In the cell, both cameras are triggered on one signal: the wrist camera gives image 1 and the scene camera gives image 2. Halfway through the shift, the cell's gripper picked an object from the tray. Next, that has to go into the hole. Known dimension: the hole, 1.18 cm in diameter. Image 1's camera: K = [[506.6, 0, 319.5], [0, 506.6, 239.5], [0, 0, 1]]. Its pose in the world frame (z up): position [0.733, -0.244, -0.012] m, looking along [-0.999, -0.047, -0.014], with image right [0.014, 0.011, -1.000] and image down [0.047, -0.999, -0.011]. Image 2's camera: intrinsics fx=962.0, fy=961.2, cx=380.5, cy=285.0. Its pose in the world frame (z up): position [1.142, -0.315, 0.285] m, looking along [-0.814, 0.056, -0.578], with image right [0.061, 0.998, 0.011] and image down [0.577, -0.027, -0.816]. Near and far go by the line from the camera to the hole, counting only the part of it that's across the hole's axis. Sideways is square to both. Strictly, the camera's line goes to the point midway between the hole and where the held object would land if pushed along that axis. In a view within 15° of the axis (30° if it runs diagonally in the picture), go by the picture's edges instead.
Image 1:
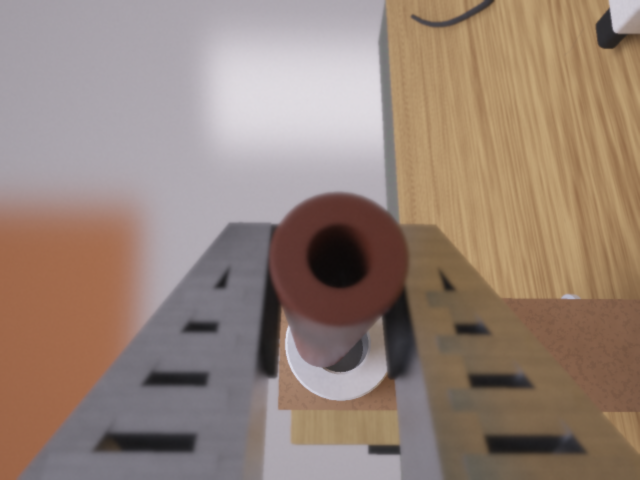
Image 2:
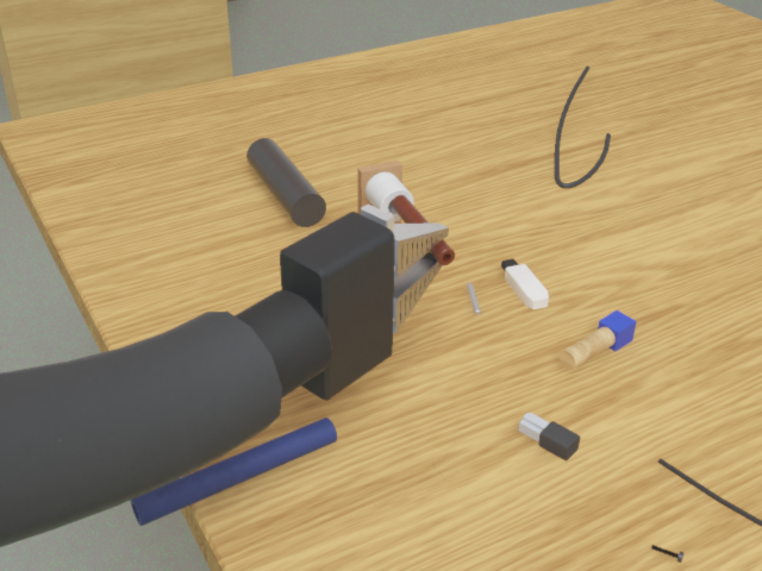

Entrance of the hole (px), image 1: (340, 342)
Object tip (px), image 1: (322, 339)
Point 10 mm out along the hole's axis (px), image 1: (343, 337)
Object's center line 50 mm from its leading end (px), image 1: (331, 293)
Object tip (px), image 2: (399, 202)
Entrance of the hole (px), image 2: (397, 206)
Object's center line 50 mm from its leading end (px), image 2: (434, 243)
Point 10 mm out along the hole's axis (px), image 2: (403, 213)
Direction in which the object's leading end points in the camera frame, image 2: [-0.39, -0.54, 0.75]
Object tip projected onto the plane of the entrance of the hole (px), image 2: (397, 200)
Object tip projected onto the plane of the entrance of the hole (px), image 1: (321, 341)

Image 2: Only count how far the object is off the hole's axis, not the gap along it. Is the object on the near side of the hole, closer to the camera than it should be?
Yes

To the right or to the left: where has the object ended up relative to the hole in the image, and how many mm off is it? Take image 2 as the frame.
To the right, 2.5 mm

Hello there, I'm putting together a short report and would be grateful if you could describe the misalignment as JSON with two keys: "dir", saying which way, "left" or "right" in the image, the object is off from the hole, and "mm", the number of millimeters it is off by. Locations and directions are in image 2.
{"dir": "right", "mm": 2.5}
